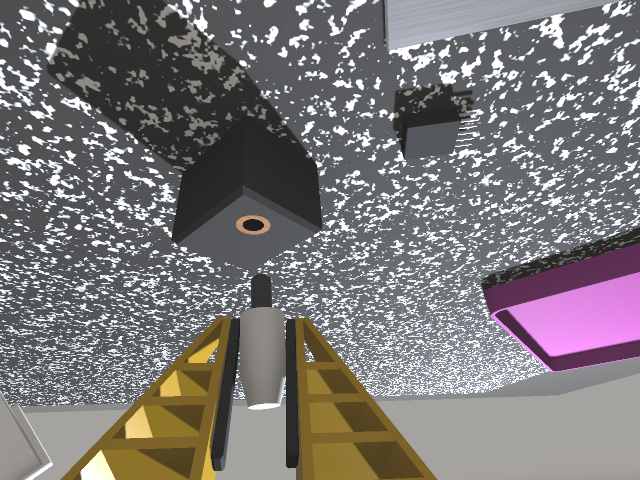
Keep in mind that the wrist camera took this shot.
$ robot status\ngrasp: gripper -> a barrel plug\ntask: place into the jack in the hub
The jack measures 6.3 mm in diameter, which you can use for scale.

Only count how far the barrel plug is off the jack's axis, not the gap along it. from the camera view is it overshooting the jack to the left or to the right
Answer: to the right

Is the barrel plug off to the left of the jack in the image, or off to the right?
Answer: It's off to the right.

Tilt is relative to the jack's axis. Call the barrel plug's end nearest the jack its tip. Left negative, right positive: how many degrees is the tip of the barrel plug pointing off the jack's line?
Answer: -2°
